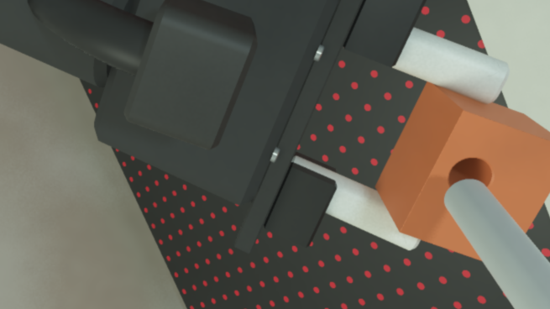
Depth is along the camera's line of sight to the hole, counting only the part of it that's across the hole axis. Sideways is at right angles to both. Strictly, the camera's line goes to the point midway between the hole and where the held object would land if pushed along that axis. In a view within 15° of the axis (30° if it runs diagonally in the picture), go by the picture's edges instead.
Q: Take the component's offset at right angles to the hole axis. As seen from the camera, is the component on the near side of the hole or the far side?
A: near
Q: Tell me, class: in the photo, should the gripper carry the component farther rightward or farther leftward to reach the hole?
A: It should carry it farther rightward.
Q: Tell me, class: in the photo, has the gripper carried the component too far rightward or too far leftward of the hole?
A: It has carried it too far leftward.
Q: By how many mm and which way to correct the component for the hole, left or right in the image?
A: 4.2 mm right
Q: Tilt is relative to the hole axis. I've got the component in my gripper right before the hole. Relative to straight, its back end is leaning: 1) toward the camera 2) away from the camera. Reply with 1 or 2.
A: 2
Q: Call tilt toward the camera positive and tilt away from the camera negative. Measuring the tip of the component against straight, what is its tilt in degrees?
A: +6°
